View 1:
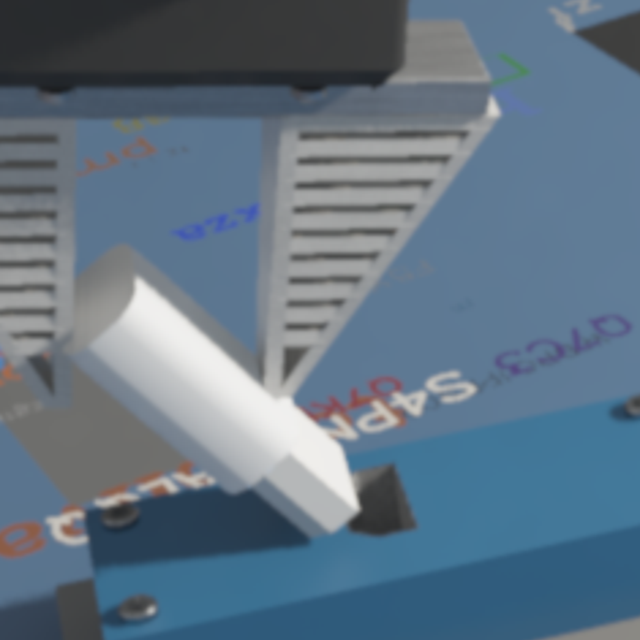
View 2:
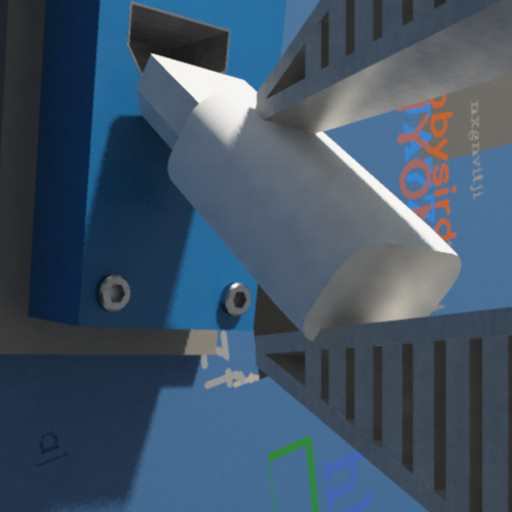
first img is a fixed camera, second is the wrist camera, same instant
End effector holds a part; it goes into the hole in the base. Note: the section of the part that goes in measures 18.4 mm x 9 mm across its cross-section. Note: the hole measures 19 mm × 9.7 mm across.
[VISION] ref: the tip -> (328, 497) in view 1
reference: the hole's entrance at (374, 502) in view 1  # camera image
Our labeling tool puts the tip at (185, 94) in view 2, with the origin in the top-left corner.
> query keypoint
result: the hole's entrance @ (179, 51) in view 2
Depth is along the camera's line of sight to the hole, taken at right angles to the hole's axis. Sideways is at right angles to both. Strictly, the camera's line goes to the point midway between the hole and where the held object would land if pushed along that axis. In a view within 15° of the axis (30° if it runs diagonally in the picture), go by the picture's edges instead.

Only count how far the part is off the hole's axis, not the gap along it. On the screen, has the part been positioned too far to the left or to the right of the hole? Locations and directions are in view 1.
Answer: It has been positioned too far to the left.
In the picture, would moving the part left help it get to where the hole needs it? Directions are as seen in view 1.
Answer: No
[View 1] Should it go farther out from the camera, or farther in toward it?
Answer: Farther out from the camera, 0.6 mm.
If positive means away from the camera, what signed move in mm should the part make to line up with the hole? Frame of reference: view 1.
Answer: +0.6 mm
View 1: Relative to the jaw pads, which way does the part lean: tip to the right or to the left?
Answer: right
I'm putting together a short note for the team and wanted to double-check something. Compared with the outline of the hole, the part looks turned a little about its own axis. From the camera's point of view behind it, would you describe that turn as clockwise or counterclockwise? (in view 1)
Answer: Clockwise
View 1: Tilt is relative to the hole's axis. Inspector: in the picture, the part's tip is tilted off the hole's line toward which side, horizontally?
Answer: Right
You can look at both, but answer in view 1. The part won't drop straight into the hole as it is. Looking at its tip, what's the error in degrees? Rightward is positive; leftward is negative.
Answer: +34°
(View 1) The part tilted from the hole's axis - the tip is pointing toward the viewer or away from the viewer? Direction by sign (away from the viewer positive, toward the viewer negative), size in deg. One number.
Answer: 3
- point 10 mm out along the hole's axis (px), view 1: (366, 448)
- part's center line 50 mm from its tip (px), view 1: (101, 302)
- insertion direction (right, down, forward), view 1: [0.05, 0.88, 0.47]
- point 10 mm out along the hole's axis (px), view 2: (221, 38)
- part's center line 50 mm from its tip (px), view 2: (378, 292)
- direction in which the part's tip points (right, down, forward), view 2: [-0.40, -0.70, 0.60]
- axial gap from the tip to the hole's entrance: 0.26 cm
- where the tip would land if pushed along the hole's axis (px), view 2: (175, 97)
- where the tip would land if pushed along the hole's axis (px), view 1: (330, 511)
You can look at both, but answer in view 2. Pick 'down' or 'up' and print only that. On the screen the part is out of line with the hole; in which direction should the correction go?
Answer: up
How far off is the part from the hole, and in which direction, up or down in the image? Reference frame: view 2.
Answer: 6.4 mm down
